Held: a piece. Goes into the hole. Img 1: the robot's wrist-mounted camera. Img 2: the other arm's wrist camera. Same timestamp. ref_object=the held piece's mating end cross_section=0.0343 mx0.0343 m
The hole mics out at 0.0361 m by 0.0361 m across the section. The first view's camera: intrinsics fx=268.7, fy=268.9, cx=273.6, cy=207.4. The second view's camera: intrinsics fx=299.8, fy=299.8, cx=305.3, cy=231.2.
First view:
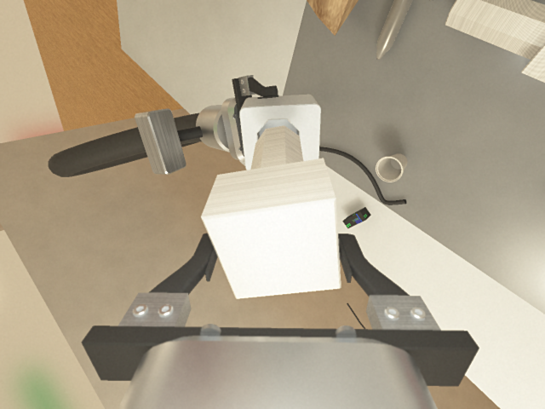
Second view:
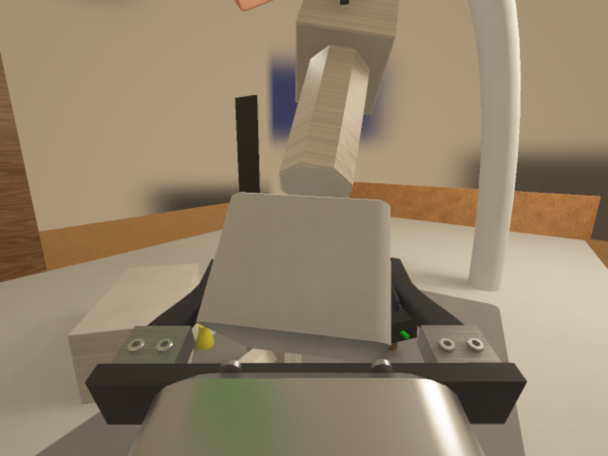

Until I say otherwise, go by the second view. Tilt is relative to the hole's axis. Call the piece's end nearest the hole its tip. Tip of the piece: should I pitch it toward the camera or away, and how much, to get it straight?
Toward, 2°

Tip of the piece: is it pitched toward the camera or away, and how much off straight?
Away, 2°

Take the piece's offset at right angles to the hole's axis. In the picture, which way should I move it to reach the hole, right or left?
right

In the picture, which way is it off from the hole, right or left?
left

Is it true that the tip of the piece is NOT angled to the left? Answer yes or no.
no
